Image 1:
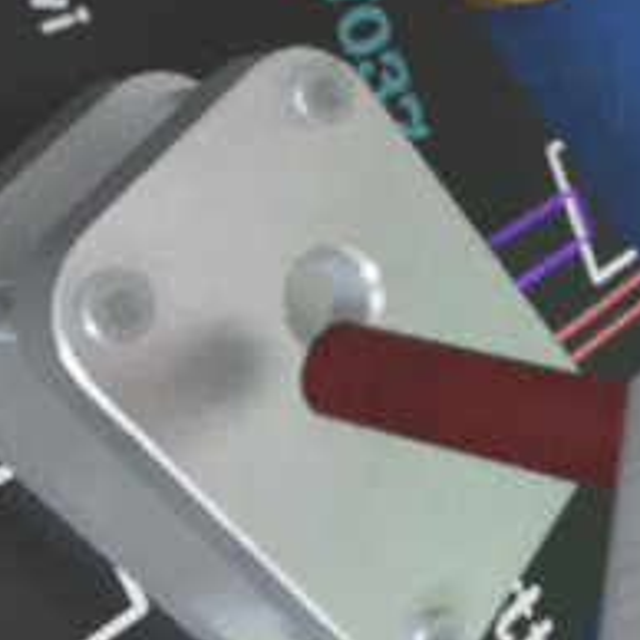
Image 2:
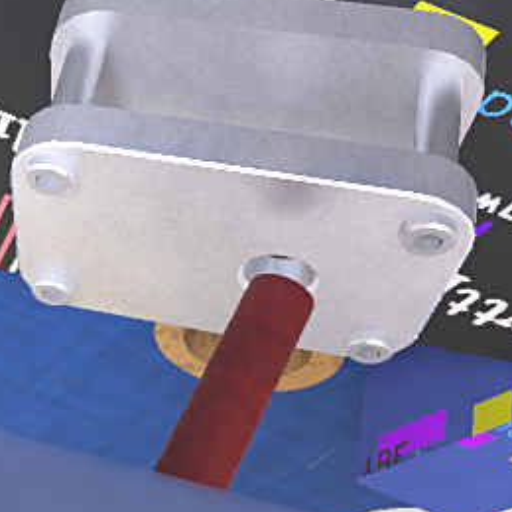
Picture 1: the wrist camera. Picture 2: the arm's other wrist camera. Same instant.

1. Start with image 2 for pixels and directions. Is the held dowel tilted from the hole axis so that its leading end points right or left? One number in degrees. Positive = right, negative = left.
13.9
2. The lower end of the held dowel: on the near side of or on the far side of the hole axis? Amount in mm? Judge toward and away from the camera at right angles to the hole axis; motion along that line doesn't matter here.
8.0 mm to the near side
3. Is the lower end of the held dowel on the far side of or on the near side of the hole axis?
near side
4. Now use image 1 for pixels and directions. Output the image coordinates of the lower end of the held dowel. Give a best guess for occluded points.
(337, 368)
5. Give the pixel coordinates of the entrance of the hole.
(334, 300)
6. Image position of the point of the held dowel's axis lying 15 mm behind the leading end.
(481, 404)
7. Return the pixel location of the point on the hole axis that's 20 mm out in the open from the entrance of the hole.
(489, 297)
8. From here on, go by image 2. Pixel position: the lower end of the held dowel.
(281, 295)
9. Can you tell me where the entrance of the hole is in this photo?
(277, 278)
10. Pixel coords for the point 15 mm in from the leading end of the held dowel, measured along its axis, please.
(232, 393)
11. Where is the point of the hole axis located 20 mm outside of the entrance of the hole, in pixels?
(255, 411)
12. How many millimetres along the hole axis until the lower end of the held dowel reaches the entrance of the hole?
7.9 mm
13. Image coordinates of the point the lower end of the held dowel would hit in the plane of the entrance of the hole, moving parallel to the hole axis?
(289, 243)
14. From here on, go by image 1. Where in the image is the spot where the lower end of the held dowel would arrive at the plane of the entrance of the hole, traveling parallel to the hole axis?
(278, 367)
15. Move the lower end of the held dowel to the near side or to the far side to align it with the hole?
far side
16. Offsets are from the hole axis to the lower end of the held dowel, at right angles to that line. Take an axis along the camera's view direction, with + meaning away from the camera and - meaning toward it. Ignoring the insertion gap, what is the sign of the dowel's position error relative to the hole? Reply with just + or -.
-
